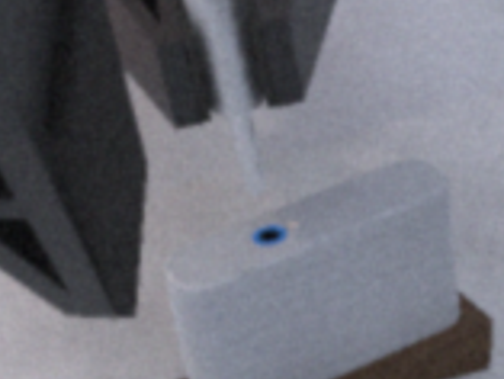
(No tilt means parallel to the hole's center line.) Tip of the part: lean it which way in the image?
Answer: Left
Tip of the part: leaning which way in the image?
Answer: Right
